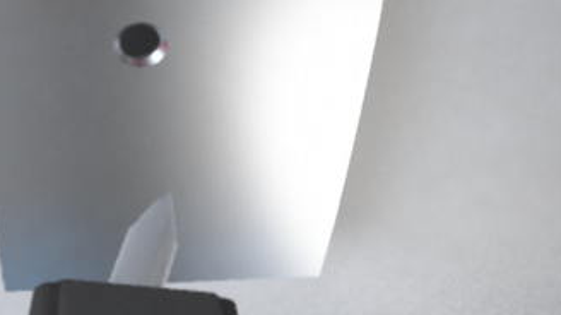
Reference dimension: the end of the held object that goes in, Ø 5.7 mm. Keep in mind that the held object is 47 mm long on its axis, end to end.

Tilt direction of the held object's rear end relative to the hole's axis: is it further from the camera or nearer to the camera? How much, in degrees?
8 degrees nearer
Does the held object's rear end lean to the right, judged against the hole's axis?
No
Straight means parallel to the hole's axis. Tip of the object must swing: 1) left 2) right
1
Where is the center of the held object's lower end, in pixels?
[167, 194]
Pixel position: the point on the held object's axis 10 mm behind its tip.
[149, 249]
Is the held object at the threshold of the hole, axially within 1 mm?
No
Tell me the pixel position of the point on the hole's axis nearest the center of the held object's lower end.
[167, 194]
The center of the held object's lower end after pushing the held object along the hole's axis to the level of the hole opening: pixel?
[140, 44]
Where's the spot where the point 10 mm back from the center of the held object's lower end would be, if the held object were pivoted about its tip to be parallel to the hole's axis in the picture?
[177, 256]
